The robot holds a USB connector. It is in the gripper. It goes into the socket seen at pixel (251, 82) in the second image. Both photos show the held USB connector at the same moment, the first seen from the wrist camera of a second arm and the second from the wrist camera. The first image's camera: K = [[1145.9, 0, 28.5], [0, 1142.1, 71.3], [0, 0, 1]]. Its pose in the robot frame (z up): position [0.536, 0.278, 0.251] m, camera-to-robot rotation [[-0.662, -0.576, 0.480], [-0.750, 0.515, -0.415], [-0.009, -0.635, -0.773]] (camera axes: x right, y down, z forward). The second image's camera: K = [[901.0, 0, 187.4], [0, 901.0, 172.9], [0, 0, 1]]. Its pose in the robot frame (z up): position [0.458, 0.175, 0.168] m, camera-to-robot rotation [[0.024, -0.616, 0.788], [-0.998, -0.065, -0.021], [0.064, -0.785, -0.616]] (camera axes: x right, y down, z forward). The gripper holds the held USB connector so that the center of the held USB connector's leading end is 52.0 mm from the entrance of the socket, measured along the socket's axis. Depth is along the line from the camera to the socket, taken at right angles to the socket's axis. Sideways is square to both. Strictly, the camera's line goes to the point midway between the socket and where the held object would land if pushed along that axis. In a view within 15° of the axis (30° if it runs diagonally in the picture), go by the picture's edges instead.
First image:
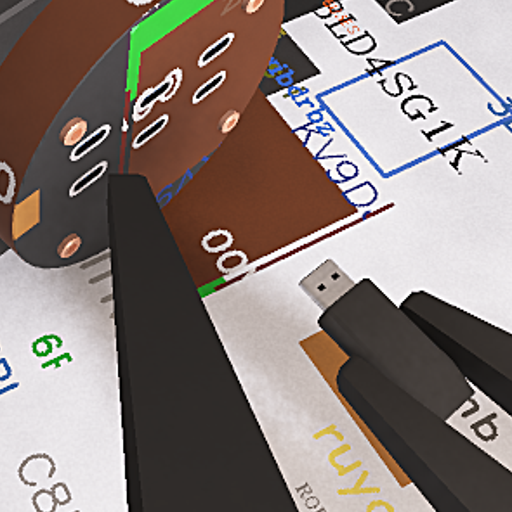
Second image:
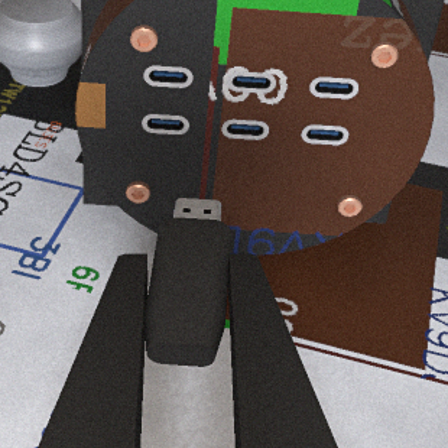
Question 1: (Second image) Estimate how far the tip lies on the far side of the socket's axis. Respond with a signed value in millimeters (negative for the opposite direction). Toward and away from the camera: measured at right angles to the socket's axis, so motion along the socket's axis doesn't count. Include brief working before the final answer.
The second image: tip at (198, 203), socket at (251, 82)
The first image: tip at (313, 271), socket at (155, 94)
Let g be the gap along the axis, d the offset away from the second image's camera, and s the offset to the right in the second image
s ≈ -11.1 mm
In the second image it looks 20.9 mm out along the axis: 0.53 g + 0.84 d + 0.04 s = 20.9
In the first image it looks 43.2 mm out along the axis: 0.92 g + 0.35 d + 0.17 s = 43.2
Solving: g = 51.8 mm, d = -7.3 mm
So: -7.3
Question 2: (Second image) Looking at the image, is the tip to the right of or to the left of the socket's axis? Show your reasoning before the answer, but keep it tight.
Tip at (198, 203), socket at (251, 82)
Gap along the axis ≈ 52.0 mm
Pushed straight in, it lands at (201, 55)
Its miss has a component of 49.0 px left
Scale that way ≈ 4.4 px/mm
Offset = 49.0 / 4.4 = 11.1 mm
So: Left
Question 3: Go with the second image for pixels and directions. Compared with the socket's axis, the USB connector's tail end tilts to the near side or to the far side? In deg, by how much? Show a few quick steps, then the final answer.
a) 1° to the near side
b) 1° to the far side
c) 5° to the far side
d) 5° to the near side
If it were straight, the USB connector would be seen about 40° from end-on
It's seen about 45° from end-on
Its tail end leans 45 - 40 = 5° to the far side, so its tip points to the near side
So: c
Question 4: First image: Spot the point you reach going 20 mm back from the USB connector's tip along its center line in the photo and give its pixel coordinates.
(395, 354)
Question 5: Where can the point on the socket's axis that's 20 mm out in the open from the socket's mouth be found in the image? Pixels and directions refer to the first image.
(224, 151)
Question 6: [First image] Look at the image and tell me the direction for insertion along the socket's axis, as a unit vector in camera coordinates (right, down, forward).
[-0.66, -0.58, 0.48]
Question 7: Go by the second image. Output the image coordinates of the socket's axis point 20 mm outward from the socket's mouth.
(254, 132)
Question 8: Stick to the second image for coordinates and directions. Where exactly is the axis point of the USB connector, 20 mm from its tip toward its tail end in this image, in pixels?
(188, 288)
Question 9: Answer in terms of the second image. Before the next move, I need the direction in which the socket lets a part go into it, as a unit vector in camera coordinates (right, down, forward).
[0.02, -0.62, 0.79]
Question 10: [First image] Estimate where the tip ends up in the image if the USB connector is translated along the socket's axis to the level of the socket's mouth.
(116, 105)
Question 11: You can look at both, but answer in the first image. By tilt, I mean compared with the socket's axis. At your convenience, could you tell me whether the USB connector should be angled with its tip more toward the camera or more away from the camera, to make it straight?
Away
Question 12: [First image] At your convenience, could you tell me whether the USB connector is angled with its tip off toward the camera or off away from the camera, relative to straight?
Toward
